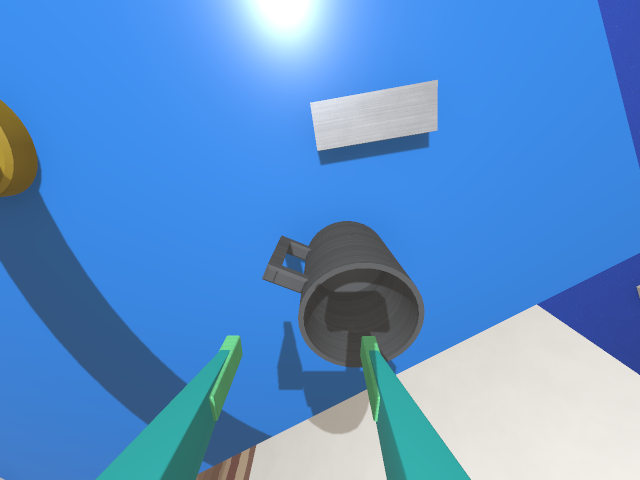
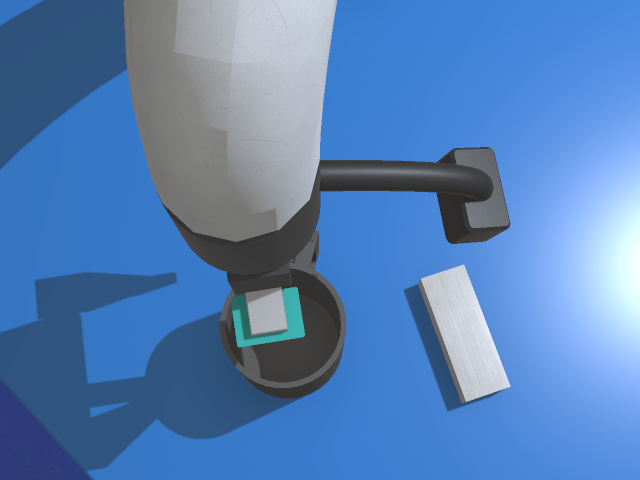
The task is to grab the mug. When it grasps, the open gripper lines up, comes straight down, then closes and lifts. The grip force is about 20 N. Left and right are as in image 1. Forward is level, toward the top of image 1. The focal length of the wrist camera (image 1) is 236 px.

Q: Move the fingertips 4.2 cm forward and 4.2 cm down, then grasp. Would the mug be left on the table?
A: Yes.
